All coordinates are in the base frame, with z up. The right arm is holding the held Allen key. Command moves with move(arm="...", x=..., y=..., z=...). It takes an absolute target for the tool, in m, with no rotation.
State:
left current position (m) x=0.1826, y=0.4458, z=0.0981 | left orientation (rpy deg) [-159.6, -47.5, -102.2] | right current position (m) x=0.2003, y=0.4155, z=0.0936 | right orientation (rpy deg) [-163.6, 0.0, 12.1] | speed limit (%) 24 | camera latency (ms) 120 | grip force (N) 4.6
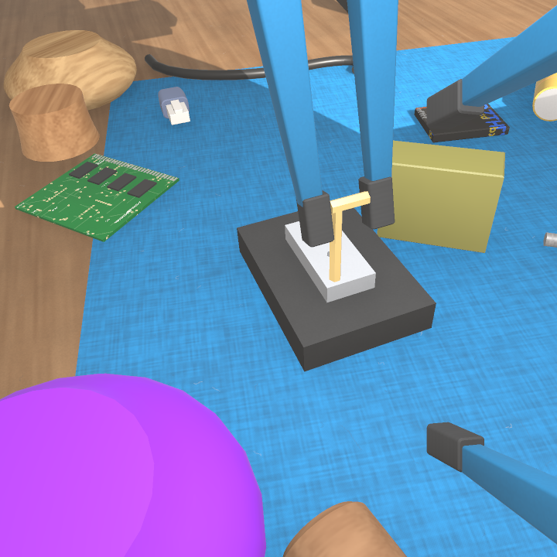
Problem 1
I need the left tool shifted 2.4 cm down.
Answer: move(arm="left", x=0.1826, y=0.4458, z=0.0741)
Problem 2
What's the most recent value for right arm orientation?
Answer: [-163.6, 0.0, 12.1]
